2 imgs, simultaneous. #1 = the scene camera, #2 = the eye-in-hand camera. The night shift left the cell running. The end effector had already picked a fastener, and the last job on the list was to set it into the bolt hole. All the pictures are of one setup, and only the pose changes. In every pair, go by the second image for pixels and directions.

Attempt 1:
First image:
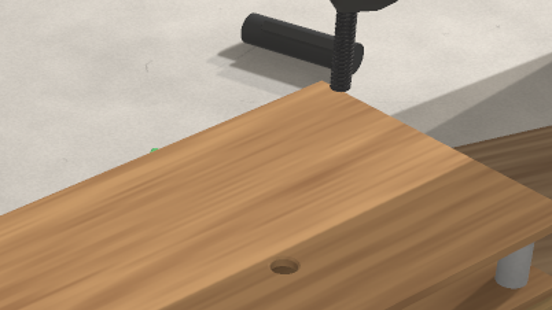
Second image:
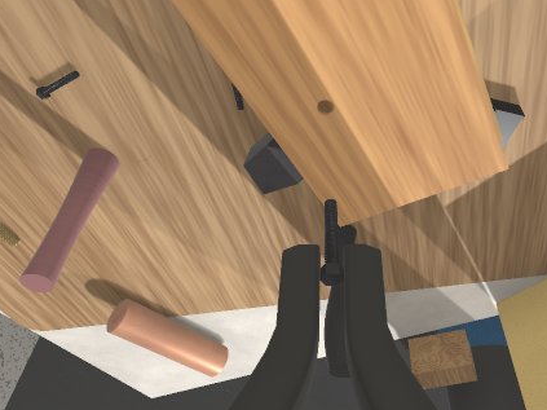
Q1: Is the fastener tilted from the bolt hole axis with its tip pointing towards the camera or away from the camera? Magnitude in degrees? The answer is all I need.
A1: Towards, 1°

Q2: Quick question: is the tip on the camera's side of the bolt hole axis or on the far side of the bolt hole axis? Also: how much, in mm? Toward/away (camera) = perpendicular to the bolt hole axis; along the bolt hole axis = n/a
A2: Far side, 7.0 mm

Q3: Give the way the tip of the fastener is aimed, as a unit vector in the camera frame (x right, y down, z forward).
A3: [-0.04, -0.70, 0.71]

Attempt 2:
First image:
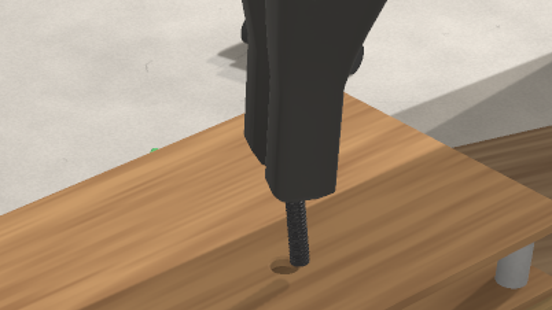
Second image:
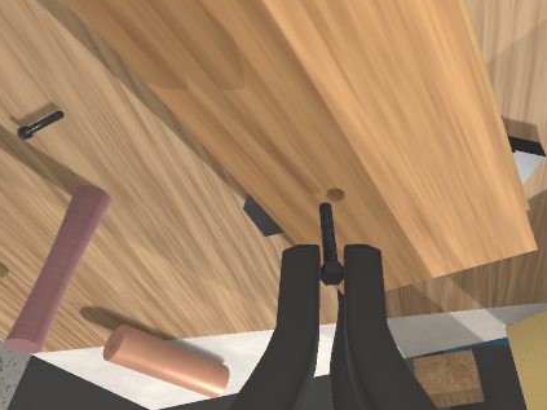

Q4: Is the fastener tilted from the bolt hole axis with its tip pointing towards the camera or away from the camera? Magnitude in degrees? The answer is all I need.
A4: Away, 6°

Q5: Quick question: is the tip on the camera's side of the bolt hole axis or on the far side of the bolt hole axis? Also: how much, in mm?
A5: Far side, 1.7 mm

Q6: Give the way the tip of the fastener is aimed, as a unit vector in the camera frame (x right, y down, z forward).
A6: [-0.11, -0.65, 0.75]
